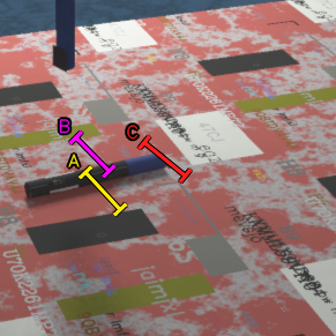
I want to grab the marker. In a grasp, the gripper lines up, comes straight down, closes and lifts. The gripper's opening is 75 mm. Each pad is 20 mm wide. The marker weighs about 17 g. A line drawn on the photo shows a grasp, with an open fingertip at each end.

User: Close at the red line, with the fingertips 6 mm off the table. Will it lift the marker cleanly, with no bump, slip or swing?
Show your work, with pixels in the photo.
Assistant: Open fingertips: (144, 142) and (185, 175)
Way in: clear.
The fingers overlap it by 10 mm from their tips.
Width at the pads: 15 mm
Once gripped, the pads press on it head-on.
Weight: about 17 g
Center of mass: (96, 174), 68 mm horizontally from the middle of where it's gripped
The pads can hold that.
Answer: Yes
